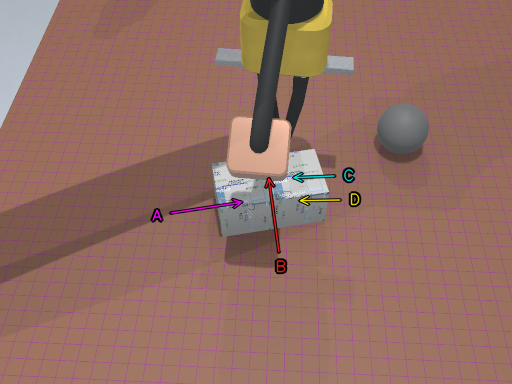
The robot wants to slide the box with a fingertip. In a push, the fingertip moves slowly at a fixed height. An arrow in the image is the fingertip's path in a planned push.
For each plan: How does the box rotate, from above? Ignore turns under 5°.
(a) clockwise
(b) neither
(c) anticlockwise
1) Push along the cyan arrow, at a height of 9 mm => c
